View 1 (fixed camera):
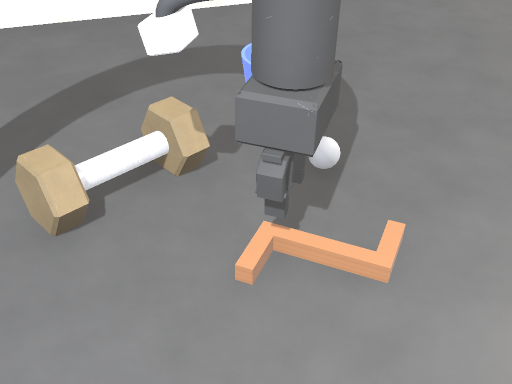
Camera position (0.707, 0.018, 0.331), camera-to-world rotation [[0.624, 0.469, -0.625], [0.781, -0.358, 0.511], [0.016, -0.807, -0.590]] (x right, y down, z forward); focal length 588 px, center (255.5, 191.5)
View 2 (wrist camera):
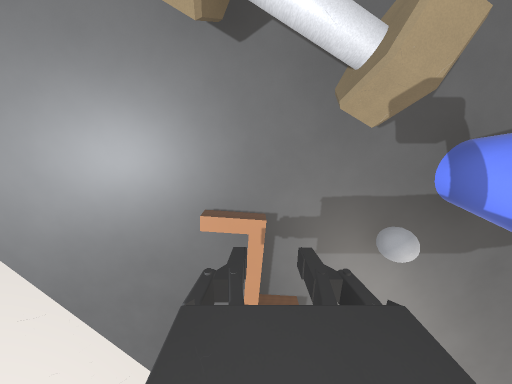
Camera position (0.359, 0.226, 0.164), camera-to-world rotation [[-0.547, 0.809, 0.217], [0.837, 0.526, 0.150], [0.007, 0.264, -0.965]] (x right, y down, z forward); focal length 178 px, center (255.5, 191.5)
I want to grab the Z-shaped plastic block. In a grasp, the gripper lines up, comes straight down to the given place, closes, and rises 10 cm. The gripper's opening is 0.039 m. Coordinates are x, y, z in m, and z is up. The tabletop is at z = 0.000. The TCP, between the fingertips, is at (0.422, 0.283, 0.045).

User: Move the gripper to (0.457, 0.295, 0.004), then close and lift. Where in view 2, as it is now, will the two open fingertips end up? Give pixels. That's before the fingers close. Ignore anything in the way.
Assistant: (240, 262) and (278, 263)

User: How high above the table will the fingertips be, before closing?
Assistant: 0.004 m

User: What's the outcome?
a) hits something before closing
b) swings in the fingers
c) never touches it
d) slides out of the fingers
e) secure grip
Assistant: e
